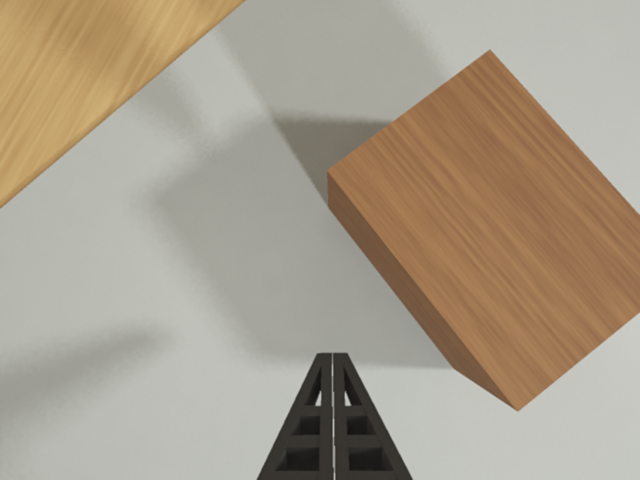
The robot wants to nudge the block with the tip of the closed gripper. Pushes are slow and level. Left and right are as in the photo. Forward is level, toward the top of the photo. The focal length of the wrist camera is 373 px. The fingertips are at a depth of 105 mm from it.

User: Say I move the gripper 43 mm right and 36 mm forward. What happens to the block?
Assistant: It slides along with almost no turn.

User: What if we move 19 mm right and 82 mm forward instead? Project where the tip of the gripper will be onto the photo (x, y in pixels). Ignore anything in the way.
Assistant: (393, 86)

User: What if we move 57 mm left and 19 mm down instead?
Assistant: (164, 350)
